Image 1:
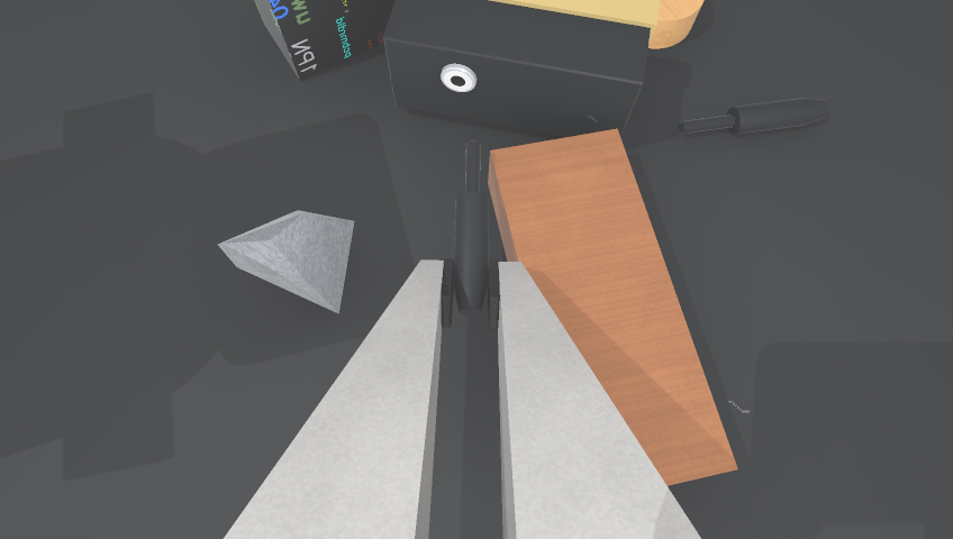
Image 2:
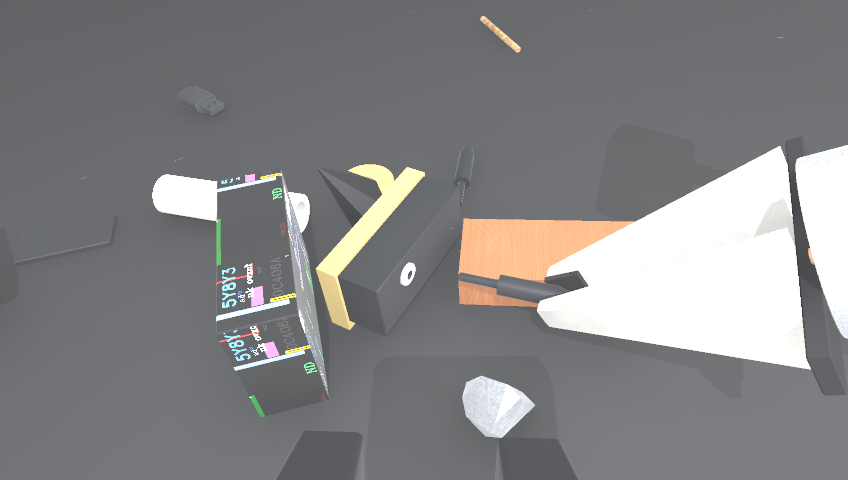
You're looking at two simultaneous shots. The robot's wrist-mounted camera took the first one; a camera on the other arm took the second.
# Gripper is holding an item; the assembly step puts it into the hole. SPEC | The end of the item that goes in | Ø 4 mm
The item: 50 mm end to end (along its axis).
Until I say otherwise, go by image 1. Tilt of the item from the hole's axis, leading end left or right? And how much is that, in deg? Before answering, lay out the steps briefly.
Leading end at [473, 143]
30 mm back along its center line: [471, 240]
If it were straight, that would be at [450, 238]
The difference has a component of 21.2 px right
At about 3.82 px/mm, that's 21.2 / 3.82 = 5.5 mm
Its rear end leans asin(5.5 / 30) = 11° that way, so its leading end points left
So: 11° left

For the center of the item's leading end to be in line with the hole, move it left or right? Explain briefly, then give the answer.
Leading end at [473, 143], hole at [457, 81]
Gap along the axis ≈ 20.1 mm
Pushed straight in, it lands at [487, 86]
Its miss has a component of 29.8 px right
Scale that way ≈ 3.43 px/mm
Offset = 29.8 / 3.43 = 8.7 mm
So: Left

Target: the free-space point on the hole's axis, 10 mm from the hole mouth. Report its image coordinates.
[450, 108]

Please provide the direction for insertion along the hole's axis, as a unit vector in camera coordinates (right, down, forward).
[0.20, -0.91, 0.37]

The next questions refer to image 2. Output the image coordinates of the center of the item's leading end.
[459, 276]

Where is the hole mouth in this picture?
[409, 274]

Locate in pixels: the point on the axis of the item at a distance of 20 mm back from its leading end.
[503, 285]

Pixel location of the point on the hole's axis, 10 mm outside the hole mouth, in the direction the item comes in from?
[429, 282]

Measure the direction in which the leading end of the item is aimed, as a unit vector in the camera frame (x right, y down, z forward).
[-0.94, -0.18, 0.28]

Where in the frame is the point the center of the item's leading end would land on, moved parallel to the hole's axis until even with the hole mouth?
[419, 261]
